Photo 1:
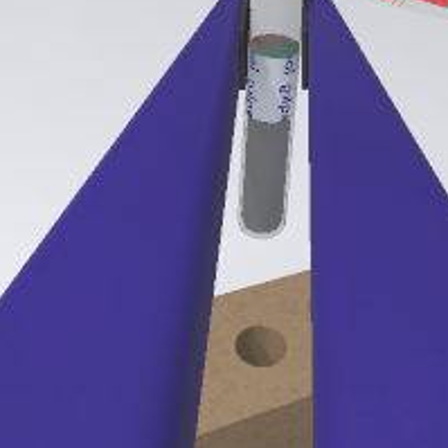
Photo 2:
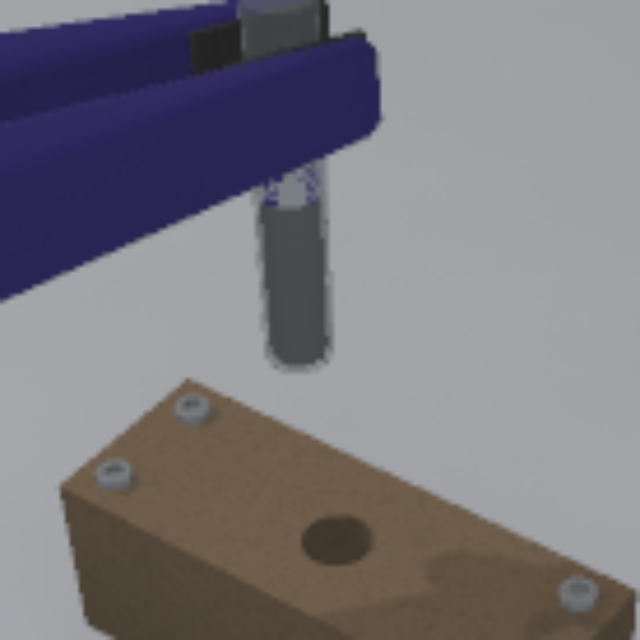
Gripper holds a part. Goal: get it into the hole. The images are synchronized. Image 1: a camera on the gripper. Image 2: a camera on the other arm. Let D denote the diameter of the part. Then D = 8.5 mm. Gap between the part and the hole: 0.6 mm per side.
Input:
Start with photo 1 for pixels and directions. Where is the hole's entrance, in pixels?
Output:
(260, 346)
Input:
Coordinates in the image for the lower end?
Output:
(261, 224)
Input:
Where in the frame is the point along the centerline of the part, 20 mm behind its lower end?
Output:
(268, 124)
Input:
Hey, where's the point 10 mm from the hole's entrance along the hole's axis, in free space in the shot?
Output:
(265, 304)
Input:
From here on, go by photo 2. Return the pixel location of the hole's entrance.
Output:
(337, 540)
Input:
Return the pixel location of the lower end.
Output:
(299, 355)
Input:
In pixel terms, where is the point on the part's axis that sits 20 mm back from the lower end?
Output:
(291, 211)
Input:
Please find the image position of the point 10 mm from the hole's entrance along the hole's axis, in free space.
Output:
(333, 482)
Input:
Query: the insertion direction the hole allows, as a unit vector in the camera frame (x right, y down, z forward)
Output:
[0.04, 0.64, 0.77]
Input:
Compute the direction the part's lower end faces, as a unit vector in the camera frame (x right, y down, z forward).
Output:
[0.02, 0.67, 0.74]
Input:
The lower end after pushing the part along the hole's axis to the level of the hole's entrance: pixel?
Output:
(314, 534)
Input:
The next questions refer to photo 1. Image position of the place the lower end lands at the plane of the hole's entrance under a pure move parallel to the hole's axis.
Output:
(246, 354)
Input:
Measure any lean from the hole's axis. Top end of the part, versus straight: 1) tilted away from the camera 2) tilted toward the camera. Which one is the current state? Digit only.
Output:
1
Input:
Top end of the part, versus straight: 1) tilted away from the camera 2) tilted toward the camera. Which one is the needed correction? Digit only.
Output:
2
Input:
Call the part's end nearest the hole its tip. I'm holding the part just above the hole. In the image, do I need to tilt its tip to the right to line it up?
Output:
No
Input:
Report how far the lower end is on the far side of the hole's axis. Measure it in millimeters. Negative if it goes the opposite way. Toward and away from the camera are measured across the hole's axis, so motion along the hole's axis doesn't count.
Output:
-2.3
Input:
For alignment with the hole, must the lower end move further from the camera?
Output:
yes
